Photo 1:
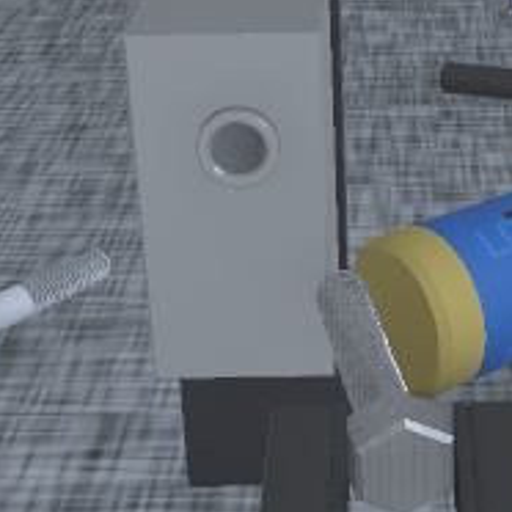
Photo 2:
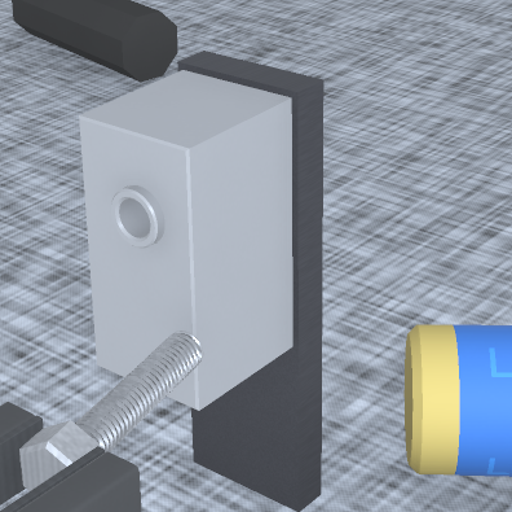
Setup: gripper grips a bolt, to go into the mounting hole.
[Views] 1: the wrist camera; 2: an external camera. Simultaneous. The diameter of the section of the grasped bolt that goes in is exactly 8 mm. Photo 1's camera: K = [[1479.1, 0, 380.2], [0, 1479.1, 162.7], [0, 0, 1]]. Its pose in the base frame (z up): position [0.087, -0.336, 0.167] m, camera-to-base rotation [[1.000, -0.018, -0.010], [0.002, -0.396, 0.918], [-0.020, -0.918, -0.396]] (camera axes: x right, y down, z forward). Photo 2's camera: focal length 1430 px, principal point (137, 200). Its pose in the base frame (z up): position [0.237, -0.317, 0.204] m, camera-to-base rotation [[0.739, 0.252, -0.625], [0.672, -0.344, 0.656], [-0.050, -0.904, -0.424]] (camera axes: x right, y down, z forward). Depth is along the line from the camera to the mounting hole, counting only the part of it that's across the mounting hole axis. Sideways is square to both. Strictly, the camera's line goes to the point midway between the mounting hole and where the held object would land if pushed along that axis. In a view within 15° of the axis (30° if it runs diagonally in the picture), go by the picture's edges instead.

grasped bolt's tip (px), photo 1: (340, 292)
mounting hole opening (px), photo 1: (237, 151)
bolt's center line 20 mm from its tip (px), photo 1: (364, 358)
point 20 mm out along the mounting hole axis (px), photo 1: (223, 208)
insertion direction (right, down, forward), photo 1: [0.00, -0.40, 0.92]
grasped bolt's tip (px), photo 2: (186, 348)
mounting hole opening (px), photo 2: (132, 219)
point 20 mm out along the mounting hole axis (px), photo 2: (59, 257)
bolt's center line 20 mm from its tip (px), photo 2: (133, 398)
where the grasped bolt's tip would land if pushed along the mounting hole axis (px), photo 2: (193, 343)
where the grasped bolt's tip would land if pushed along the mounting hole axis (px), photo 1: (341, 285)
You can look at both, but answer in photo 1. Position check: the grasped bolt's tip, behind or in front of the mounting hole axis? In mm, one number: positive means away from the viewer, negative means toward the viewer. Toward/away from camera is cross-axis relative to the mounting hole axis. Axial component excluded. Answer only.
19.9
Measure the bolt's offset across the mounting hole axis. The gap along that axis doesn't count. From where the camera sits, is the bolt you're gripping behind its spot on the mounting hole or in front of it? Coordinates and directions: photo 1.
Behind
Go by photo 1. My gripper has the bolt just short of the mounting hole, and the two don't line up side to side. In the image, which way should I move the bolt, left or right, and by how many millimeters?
Left, 18.0 mm
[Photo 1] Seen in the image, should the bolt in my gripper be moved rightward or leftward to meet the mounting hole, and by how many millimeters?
Leftward, 18.0 mm
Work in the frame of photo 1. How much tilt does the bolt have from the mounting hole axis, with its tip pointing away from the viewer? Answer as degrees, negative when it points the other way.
2
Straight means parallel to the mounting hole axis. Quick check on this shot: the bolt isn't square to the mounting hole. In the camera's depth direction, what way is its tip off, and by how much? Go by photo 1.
Away from the camera, 2°
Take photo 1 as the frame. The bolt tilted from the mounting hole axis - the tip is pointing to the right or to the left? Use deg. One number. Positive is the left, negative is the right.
11
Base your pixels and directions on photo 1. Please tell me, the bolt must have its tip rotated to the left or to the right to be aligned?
To the right.
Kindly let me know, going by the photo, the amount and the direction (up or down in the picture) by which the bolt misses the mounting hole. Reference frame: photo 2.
Down, 26.7 mm
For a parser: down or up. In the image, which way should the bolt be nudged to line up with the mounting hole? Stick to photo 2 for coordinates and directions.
up
